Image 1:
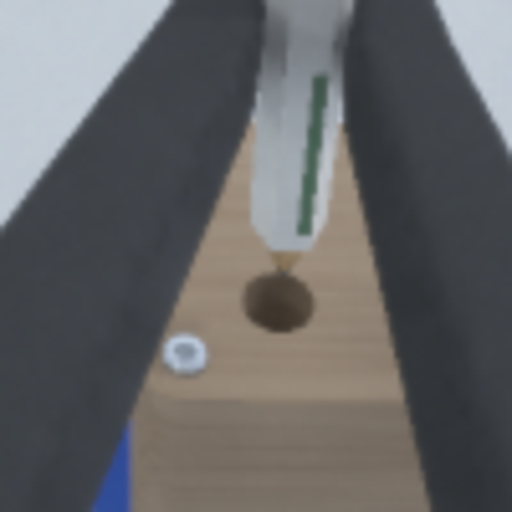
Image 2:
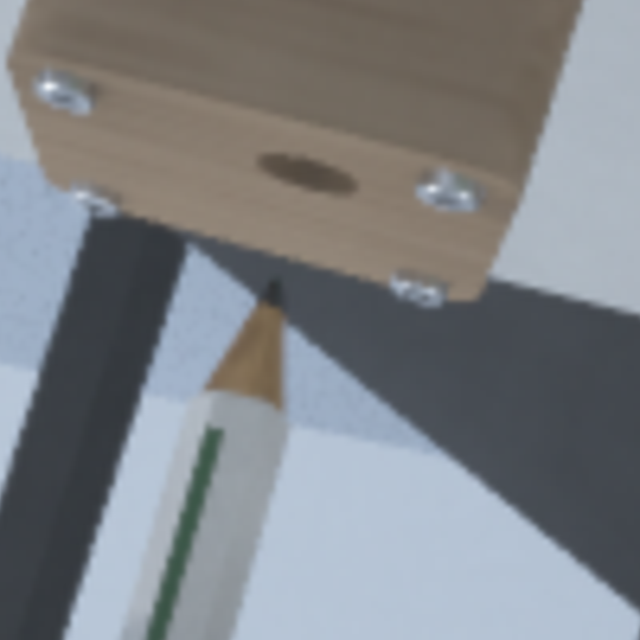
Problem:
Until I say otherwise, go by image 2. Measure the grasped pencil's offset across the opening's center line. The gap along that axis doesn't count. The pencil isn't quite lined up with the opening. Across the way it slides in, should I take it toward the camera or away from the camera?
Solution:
away
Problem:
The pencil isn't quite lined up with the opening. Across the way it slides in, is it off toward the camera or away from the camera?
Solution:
toward
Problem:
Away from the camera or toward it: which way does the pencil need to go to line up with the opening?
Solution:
away
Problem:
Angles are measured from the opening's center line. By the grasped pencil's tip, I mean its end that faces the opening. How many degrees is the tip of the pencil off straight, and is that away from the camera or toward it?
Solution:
9°, away from the camera
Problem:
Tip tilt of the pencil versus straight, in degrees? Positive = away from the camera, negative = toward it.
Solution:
+9°
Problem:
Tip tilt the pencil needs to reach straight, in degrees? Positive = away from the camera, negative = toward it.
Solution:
-9°
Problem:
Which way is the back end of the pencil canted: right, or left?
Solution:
It's canted right.
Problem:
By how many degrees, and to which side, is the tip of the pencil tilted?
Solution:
2° to the left
